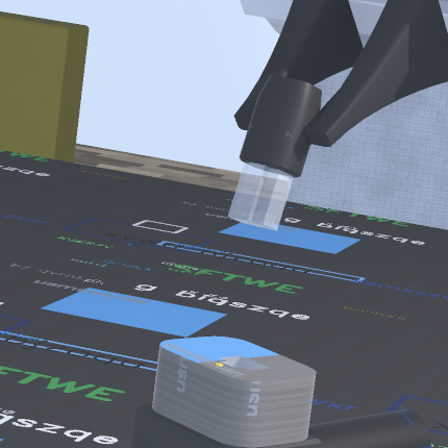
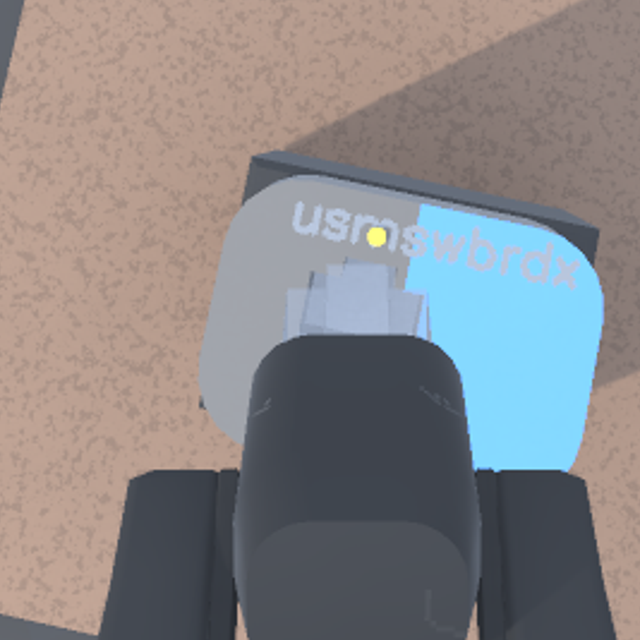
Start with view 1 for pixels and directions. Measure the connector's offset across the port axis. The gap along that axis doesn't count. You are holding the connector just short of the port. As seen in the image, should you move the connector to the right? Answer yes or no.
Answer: Yes
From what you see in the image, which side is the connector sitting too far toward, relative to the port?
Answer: The left
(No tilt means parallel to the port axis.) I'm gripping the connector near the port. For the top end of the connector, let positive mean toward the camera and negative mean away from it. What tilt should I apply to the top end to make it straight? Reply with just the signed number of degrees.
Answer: 15
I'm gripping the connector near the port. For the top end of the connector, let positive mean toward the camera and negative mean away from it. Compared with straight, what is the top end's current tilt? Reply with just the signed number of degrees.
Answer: -15
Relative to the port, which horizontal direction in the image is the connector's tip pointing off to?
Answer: Left
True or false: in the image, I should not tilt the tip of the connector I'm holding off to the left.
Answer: True
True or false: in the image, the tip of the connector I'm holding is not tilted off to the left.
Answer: False
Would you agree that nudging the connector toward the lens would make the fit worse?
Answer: Yes
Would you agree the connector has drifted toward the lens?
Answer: Yes
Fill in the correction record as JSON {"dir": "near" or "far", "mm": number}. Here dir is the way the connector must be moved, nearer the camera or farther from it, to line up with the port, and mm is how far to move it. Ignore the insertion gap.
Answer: {"dir": "far", "mm": 2.8}
